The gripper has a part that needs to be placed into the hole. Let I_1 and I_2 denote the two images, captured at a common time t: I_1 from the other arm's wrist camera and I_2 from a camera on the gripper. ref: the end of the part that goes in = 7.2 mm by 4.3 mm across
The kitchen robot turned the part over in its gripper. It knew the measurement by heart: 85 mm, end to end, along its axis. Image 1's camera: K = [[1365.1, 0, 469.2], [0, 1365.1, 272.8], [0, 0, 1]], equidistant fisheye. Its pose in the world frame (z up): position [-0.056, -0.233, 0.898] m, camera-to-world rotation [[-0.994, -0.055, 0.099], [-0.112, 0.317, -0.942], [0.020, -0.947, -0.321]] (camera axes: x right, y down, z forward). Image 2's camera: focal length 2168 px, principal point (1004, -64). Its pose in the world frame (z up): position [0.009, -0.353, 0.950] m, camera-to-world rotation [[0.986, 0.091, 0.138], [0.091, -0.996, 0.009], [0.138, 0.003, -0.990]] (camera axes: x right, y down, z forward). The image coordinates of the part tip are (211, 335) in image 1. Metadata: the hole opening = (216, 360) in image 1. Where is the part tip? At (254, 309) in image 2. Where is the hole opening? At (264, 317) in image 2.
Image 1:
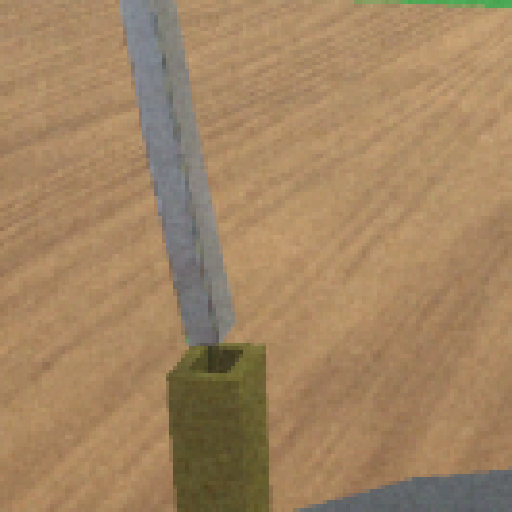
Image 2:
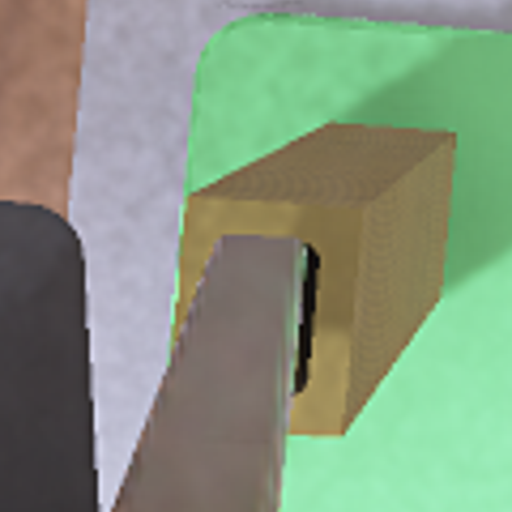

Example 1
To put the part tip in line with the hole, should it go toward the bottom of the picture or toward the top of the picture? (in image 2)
Down
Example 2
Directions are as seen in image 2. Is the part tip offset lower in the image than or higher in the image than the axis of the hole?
Higher
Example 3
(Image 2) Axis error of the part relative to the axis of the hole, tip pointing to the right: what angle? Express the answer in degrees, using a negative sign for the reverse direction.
-9
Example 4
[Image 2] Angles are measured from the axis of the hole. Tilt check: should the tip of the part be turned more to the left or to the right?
right
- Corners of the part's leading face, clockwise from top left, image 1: (203, 326), (237, 323), (220, 346), (185, 349)
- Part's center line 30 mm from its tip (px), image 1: (161, 80)
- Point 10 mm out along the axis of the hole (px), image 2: (220, 356)
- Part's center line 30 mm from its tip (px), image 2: (220, 460)
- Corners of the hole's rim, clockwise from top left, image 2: (222, 237), (321, 243), (306, 398), (207, 392)
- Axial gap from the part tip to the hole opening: 3.4 mm
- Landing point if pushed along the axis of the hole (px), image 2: (268, 297)
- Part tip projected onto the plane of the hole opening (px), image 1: (213, 363)
